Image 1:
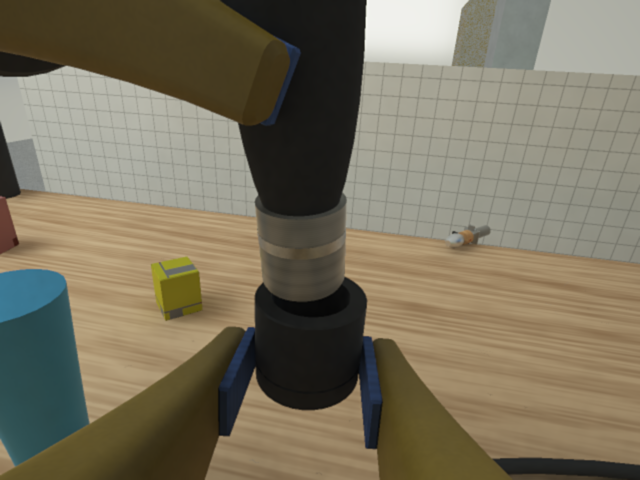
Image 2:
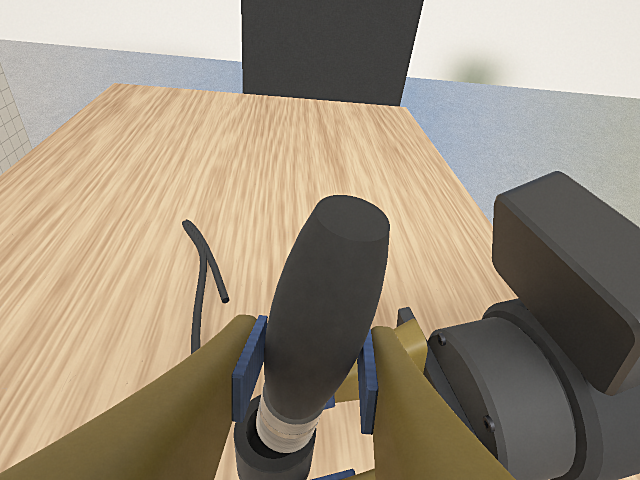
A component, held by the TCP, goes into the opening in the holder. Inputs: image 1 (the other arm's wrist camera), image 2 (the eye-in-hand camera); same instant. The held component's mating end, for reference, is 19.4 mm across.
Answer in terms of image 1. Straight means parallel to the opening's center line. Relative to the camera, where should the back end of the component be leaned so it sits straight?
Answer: Away from the camera

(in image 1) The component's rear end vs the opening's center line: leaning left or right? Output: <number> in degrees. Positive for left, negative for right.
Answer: 4

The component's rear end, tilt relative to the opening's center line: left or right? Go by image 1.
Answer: Left

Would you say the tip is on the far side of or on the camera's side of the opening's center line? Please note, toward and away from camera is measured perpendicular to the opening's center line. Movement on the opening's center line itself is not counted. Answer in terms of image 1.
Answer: Camera's side

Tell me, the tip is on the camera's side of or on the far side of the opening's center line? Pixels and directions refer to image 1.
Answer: Camera's side

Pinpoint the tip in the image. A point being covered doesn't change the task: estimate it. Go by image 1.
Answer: (303, 276)

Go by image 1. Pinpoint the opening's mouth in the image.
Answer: (311, 294)

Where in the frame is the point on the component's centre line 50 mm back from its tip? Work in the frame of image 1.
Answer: (295, 39)

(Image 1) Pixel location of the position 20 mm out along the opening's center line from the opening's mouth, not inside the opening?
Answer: (315, 219)

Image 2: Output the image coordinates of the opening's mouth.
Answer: (275, 428)

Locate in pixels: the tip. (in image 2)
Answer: (285, 422)

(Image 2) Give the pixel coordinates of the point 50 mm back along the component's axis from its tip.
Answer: (315, 330)

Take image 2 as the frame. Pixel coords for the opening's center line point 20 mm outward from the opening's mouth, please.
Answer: (276, 396)

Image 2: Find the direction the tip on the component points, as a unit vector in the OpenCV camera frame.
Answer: [-0.21, 0.76, 0.62]

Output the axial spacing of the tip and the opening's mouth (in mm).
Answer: 6 mm

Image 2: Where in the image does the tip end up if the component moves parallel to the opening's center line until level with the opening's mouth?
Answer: (284, 432)

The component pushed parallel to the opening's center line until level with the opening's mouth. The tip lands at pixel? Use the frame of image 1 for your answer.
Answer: (302, 300)
